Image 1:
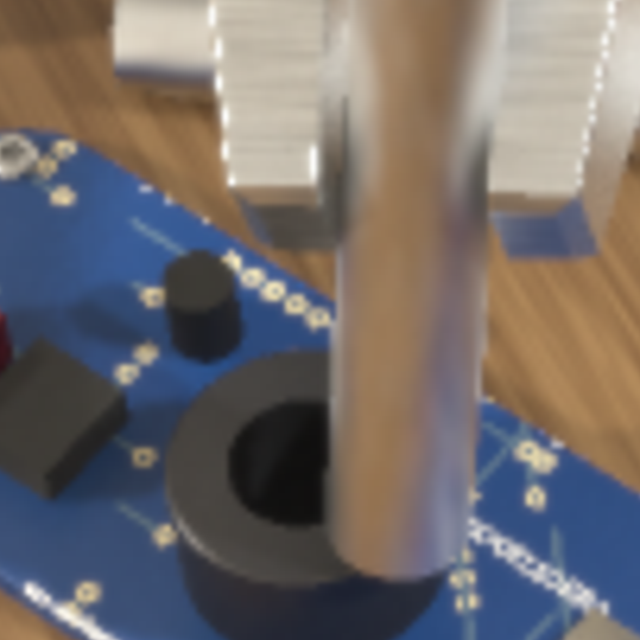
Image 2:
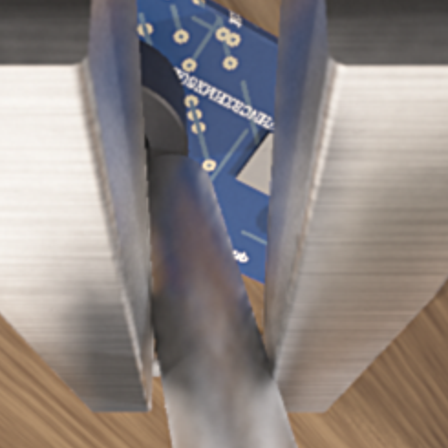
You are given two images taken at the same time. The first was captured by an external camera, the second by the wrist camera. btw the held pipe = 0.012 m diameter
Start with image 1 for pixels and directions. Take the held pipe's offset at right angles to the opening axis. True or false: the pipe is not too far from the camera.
True
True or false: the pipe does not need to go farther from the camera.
False
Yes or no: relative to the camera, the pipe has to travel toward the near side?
No
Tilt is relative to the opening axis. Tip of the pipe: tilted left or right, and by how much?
Left by 7°
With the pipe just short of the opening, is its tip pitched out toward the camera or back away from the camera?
Out toward the camera
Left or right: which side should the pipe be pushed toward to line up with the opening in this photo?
left
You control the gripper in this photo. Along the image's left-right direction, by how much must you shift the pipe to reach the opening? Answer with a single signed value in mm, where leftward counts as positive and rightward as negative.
+7.2 mm
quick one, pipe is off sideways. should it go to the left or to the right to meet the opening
to the left
